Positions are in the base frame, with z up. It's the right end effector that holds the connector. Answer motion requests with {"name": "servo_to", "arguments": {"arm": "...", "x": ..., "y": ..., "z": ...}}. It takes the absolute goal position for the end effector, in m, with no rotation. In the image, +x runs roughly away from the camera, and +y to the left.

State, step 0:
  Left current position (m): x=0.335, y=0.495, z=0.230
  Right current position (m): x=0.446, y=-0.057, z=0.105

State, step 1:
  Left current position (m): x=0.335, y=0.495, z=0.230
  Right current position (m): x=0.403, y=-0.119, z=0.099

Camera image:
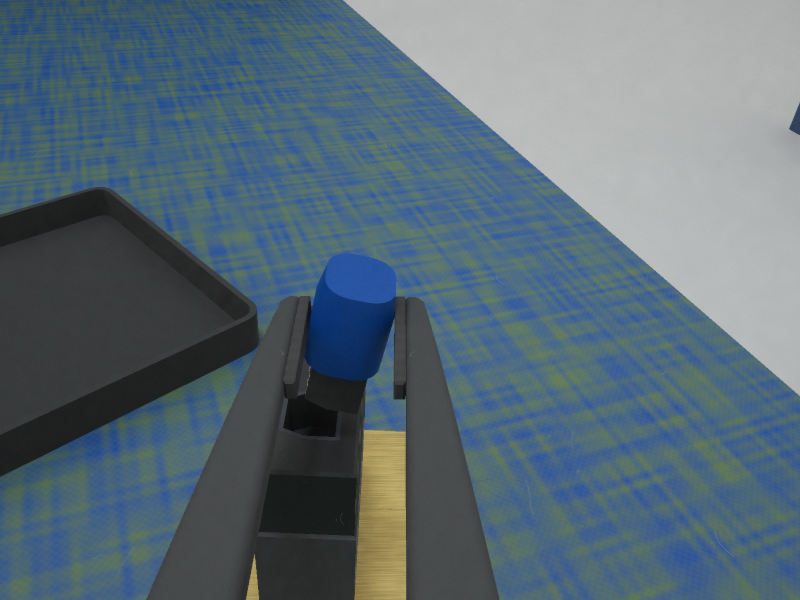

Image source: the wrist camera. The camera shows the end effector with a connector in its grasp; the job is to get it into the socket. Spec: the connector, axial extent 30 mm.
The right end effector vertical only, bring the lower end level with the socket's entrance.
{"name": "servo_to", "arguments": {"arm": "right", "x": 0.403, "y": -0.119, "z": 0.091}}
